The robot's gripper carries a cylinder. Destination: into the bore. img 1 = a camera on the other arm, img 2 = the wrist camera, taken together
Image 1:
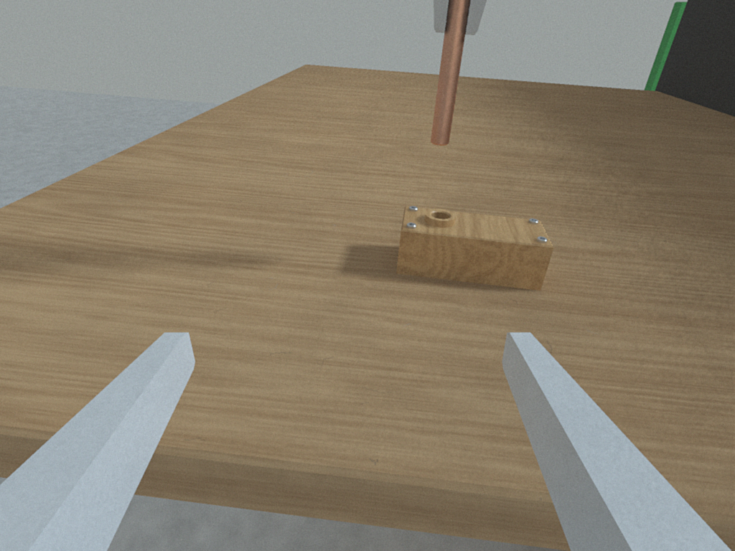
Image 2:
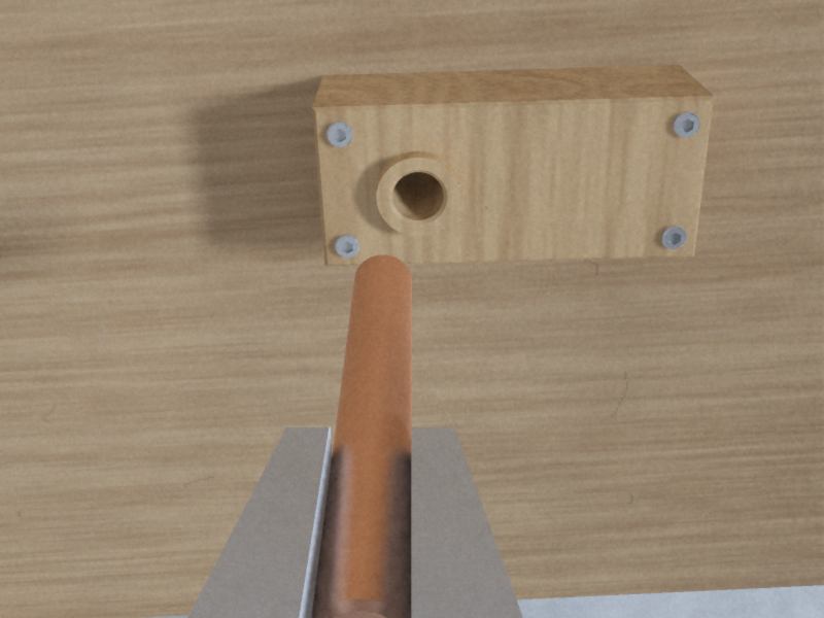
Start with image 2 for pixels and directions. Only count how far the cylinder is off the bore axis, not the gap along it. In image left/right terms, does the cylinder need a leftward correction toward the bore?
No
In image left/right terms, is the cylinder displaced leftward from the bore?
Yes
